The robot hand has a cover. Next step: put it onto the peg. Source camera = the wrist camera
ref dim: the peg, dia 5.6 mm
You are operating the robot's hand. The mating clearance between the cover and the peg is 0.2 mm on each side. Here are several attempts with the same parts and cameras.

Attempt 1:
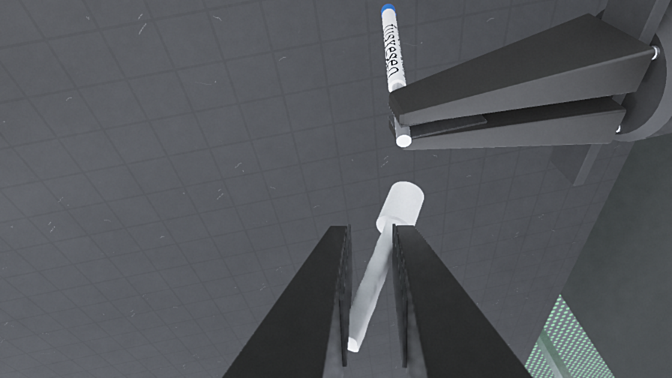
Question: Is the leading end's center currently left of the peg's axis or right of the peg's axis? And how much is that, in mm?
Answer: left, 1.0 mm
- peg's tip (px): (403, 141)
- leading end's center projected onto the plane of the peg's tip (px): (401, 143)
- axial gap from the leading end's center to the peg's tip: 27.7 mm

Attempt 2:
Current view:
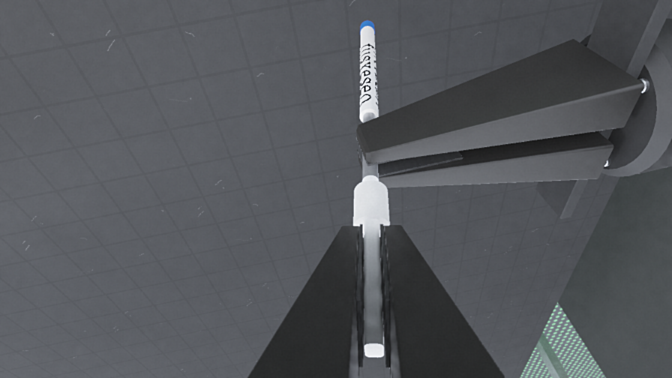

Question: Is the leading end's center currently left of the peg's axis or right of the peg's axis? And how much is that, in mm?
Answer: 0.0 mm
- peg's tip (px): (370, 181)
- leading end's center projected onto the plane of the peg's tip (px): (370, 181)
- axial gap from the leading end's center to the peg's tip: 5.3 mm
